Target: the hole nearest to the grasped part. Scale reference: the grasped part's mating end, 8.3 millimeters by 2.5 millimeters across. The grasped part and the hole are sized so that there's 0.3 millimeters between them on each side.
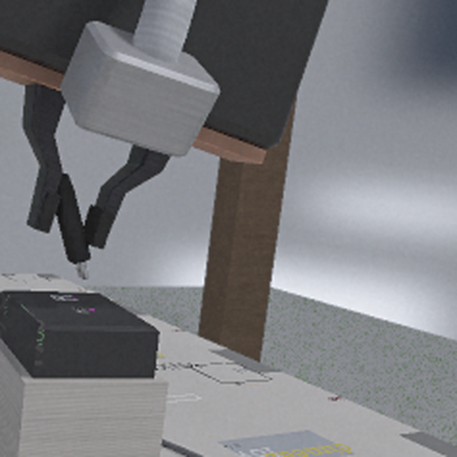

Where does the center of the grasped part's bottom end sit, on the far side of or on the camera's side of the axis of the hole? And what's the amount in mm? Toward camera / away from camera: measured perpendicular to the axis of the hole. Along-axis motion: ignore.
Unclear from this view: somewhere between 8 mm to the camera's side and 7 mm to the far side. A closer look or another angle would help.

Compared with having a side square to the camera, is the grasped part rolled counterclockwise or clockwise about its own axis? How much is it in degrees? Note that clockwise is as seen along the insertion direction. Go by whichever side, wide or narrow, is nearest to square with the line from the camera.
Unclear from this view: probably between 3° counterclockwise and 45° counterclockwise. A closer look or another angle would help.

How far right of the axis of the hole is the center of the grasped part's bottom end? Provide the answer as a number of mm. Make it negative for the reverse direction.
0

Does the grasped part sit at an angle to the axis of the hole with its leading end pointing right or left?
right

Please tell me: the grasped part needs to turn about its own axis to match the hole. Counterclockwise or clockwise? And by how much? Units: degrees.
Can't tell exactly from this view: somewhere between 12° clockwise and 29° counterclockwise. A closer look or another angle would help.

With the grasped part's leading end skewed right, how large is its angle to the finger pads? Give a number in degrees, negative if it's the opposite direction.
32
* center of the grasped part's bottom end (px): (83, 277)
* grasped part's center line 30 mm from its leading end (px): (64, 201)
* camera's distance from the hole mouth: 27.7 cm
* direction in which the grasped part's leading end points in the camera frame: [0.24, 0.95, 0.21]
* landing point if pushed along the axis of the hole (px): (80, 310)
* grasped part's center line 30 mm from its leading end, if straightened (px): (91, 198)
